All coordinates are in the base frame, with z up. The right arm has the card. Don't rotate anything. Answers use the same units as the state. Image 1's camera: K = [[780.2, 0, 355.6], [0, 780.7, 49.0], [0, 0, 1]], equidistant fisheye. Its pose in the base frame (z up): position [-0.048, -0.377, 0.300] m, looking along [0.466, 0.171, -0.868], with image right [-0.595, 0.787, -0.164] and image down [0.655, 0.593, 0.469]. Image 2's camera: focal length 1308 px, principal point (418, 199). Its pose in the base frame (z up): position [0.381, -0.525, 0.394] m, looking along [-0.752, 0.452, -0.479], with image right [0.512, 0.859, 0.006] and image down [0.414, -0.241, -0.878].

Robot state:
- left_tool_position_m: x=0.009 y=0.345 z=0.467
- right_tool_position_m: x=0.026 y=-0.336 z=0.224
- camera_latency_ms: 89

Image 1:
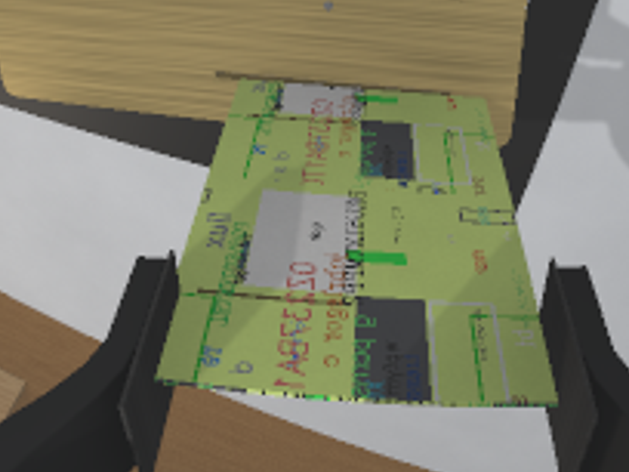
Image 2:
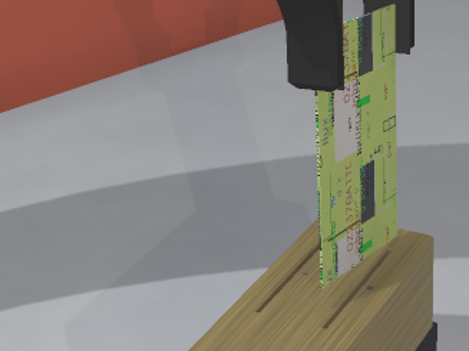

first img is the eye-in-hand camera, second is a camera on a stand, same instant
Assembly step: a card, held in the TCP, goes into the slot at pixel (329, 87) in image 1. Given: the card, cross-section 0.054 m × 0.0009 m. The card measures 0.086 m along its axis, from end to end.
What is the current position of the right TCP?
x=0.026 y=-0.336 z=0.224

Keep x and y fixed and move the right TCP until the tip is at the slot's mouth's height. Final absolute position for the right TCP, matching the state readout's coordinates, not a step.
x=0.026 y=-0.336 z=0.219
